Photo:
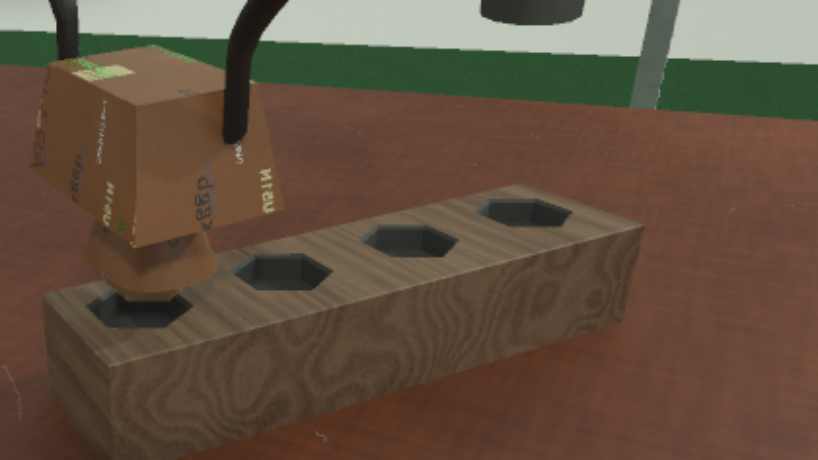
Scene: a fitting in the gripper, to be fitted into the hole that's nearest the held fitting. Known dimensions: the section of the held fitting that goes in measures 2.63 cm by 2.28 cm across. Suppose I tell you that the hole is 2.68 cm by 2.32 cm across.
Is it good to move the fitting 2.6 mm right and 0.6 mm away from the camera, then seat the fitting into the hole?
No. That move goes the wrong way. Tilt the fitting's rear end 3 degrees away from the camera, pivoting on its tip. Twist it 3 degrees clockwise, as seen from its rear end. Move the fitting 2.6 mm left and 0.6 mm away from the camera. Then guide it straight in.
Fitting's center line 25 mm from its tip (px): (147, 196)
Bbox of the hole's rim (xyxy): [92, 287, 186, 326]
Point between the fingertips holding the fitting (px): (144, 114)

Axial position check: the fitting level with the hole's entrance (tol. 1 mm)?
No
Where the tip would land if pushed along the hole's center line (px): (148, 306)
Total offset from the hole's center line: 2.6 mm
